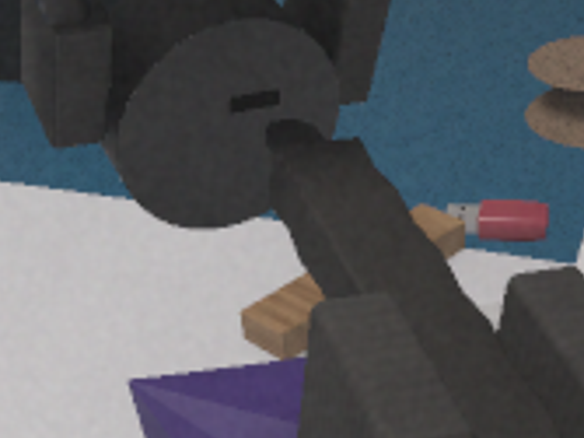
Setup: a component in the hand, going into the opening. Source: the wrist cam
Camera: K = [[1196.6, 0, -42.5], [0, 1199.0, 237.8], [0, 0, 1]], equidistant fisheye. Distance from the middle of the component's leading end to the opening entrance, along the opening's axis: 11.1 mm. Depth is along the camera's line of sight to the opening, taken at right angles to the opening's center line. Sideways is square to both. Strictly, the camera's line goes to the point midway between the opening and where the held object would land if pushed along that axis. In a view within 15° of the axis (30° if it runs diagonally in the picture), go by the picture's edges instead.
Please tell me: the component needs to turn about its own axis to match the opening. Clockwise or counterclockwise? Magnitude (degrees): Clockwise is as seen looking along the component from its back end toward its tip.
0°
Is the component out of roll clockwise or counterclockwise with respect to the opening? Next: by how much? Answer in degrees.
0°
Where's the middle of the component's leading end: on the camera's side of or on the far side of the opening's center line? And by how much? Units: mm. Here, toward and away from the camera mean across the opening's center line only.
camera's side, 3 mm
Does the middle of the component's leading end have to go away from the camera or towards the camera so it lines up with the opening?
away
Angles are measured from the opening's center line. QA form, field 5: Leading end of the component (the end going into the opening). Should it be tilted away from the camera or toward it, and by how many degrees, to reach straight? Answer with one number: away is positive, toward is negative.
-8°
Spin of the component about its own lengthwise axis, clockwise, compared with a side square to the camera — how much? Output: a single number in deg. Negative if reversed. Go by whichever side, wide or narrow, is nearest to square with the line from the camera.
32
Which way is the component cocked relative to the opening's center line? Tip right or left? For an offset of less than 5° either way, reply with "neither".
neither
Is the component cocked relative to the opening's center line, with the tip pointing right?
yes
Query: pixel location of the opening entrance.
(254, 101)
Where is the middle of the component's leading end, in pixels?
(282, 122)
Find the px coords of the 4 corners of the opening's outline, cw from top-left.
(230, 97), (280, 88), (279, 105), (229, 113)
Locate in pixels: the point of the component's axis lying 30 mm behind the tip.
(363, 249)
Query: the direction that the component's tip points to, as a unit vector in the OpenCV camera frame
[-0.07, -0.53, 0.84]
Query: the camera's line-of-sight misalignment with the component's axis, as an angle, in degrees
33°
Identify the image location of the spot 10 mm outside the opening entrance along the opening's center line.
(285, 138)
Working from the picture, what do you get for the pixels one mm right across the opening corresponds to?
7.3
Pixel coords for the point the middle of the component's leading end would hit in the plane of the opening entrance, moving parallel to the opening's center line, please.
(247, 81)
